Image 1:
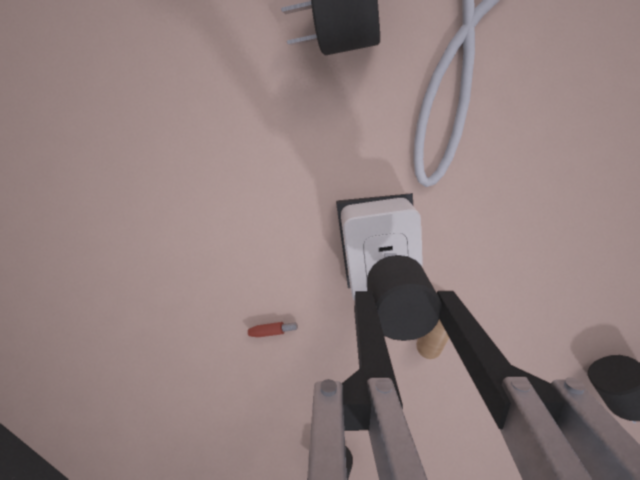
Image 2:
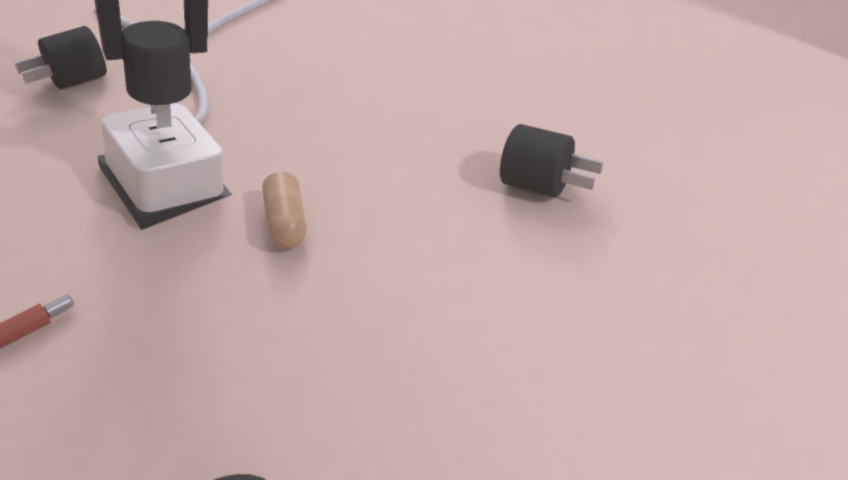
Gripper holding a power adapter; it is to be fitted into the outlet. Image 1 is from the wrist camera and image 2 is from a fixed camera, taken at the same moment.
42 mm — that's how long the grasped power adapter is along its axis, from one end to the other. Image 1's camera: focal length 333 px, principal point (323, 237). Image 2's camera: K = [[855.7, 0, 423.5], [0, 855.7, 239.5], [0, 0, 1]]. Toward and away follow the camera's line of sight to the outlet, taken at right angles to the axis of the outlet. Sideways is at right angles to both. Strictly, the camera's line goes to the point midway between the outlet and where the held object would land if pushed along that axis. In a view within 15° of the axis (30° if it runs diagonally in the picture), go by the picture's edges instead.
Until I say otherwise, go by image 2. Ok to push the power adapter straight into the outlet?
No. Turn the power adapter 9° counterclockwise, as seen from its rear end. Then guide it straight in.
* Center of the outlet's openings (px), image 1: (386, 259)
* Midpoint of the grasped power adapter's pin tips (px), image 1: (388, 264)
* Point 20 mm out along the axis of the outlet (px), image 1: (394, 277)
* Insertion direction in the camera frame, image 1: [-0.01, -0.39, 0.92]
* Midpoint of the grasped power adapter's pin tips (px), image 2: (161, 120)
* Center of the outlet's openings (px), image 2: (162, 133)
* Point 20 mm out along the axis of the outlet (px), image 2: (159, 94)
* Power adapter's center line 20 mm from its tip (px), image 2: (158, 80)
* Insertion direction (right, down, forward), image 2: [-0.12, 0.80, 0.59]
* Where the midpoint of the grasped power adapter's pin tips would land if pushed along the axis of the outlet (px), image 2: (162, 133)
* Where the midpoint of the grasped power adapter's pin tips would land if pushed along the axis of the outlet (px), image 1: (386, 259)
